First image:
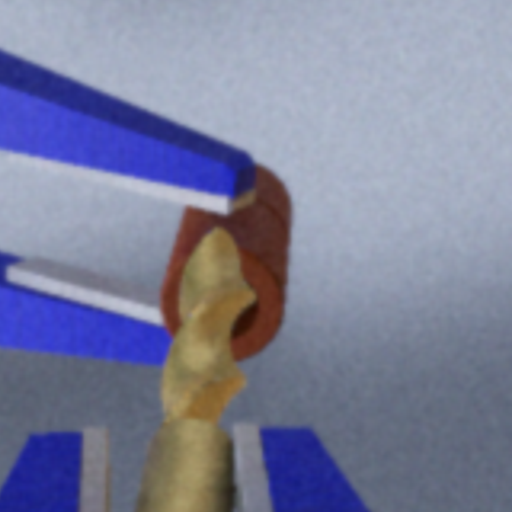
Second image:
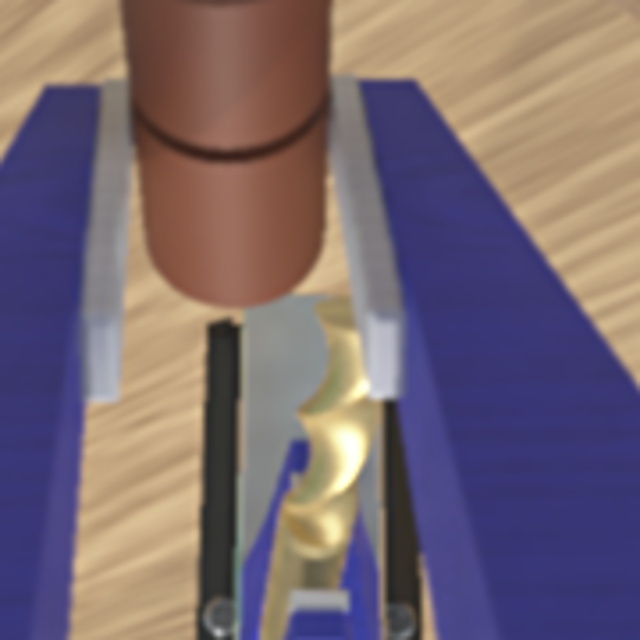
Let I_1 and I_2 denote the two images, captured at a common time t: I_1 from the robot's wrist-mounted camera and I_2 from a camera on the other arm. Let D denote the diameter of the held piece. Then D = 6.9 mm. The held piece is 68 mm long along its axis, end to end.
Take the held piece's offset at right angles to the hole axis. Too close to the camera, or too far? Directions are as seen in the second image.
Too far.
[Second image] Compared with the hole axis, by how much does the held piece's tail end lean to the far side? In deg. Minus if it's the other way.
0
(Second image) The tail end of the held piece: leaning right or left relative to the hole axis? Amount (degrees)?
Left, 4 degrees
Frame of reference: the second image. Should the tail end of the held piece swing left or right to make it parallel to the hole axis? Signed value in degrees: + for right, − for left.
4
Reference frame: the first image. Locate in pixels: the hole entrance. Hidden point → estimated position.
(221, 306)
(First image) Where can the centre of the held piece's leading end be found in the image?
(222, 262)
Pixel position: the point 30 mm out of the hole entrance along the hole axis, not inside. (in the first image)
(200, 424)
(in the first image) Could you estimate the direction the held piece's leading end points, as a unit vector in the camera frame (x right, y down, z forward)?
[0.07, -0.44, 0.89]
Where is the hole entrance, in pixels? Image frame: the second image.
(235, 232)
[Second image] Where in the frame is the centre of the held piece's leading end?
(357, 315)
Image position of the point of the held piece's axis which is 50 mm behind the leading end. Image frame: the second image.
(305, 573)
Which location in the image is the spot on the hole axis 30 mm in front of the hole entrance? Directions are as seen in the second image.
(242, 426)
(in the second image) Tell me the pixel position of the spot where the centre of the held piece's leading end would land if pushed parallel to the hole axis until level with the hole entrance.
(362, 222)
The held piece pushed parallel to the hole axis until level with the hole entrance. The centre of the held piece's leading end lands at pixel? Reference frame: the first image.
(230, 221)
